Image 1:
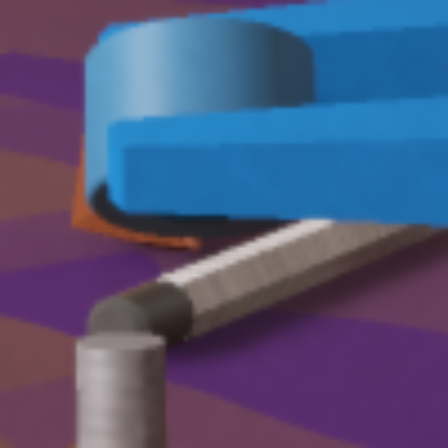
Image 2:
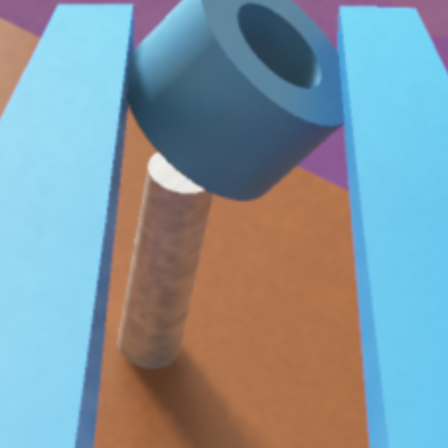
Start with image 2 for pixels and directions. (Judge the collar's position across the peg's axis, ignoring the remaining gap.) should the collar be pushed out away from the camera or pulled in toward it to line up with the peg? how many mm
pushed out away from the camera, 6.1 mm
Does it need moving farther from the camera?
Yes.
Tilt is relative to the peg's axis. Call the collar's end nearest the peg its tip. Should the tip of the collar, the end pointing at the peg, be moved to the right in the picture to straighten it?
Yes
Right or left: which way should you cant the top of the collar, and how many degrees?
Left, 30 degrees
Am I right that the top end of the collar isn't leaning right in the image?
No
